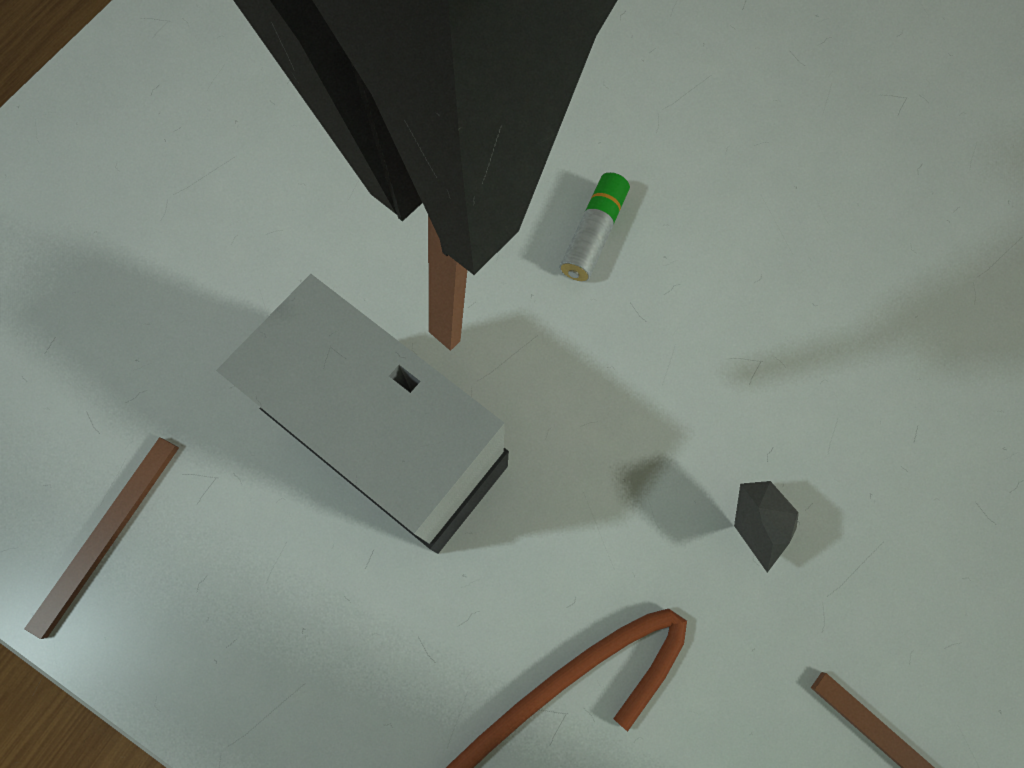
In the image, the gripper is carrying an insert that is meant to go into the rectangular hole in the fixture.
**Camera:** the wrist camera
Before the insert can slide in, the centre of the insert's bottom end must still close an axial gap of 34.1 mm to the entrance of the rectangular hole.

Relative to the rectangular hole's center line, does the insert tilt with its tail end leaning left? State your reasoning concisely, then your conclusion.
Leading end at [444, 336]
30 mm back along its center line: [447, 276]
If it were straight, that would be at [433, 286]
The difference has a component of 16.0 px right
At about 4.65 px/mm, that's 16.0 / 4.65 = 3.4 mm
Its tail end leans asin(3.4 / 30) = 7° that way, so its leading end points left
=> no

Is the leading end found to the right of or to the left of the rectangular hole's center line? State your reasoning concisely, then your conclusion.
Leading end at [444, 336], rectangular hole at [404, 378]
Gap along the axis ≈ 34.1 mm
Pushed straight in, it lands at [453, 377]
Its miss has a component of 46.5 px right
Scale that way ≈ 3.29 px/mm
Offset = 46.5 / 3.29 = 14.1 mm
=> right

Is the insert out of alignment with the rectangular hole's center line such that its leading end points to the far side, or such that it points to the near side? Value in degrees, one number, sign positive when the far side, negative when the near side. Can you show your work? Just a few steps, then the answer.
Leading end at [444, 336]
30 mm back along its center line: [447, 276]
If it were straight, that would be at [433, 286]
The difference has a component of 5.4 px to the far side
At about 4.26 px/mm, that's 5.4 / 4.26 = 1.3 mm
Its tail end leans asin(1.3 / 30) = 2° that way, so its leading end points to the near side
=> -2
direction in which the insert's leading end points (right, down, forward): [-0.13, 0.35, 0.93]
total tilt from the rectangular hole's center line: 7°
